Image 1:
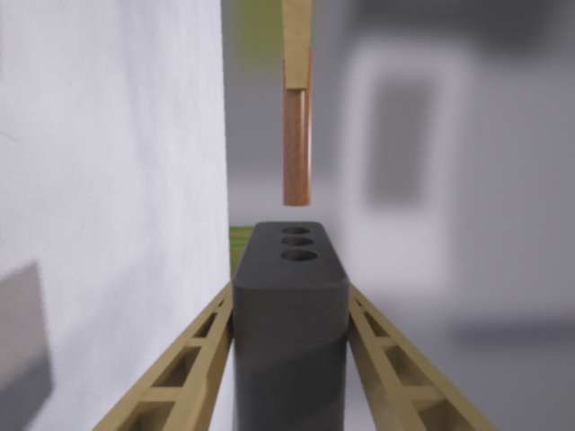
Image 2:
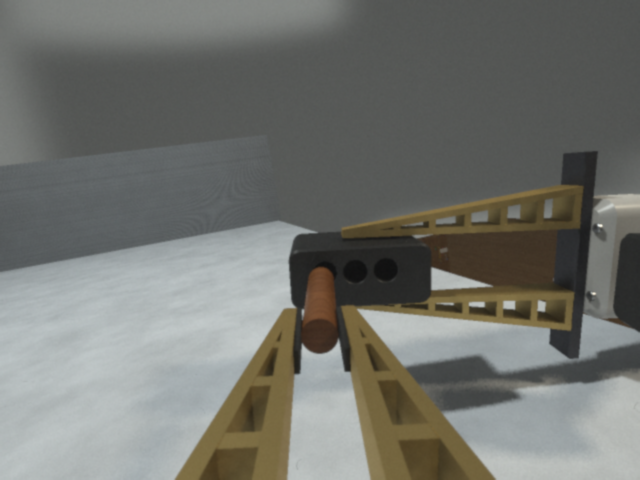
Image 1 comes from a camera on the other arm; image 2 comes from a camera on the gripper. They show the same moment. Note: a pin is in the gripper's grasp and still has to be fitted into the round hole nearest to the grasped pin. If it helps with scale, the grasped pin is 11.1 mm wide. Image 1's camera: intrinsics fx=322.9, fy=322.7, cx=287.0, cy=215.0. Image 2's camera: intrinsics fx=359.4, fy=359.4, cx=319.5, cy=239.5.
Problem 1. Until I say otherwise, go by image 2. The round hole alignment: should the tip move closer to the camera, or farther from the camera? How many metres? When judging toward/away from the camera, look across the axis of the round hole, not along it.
0.000 m

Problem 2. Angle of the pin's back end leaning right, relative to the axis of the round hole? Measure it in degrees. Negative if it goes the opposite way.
-2

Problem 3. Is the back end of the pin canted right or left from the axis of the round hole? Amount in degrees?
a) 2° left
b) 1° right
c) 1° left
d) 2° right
a

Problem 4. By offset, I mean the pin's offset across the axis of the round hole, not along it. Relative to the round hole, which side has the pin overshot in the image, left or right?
Left

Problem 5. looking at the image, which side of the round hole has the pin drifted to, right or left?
left

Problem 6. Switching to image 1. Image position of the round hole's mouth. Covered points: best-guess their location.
[296, 230]

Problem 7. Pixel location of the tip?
[296, 204]

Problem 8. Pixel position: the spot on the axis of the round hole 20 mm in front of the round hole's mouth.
[296, 178]

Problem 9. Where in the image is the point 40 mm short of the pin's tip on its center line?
[296, 97]

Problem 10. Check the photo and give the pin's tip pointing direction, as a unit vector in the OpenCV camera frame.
[0.00, 0.99, 0.17]

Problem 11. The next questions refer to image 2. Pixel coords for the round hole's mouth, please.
[324, 273]

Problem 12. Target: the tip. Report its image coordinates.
[321, 279]

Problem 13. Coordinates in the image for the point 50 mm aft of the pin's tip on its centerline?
[319, 327]

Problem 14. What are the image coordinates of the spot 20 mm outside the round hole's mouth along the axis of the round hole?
[326, 286]

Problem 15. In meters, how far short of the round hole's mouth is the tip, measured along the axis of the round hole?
0.010 m

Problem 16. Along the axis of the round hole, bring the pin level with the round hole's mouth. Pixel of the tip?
[320, 273]

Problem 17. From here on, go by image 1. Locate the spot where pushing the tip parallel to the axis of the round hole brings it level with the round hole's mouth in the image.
[296, 229]

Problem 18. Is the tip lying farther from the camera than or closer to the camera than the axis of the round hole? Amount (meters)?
farther, 0.002 m

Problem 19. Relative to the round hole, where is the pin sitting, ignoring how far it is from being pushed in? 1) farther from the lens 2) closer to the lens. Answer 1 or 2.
1

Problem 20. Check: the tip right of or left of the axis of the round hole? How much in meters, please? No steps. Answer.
0.000 m
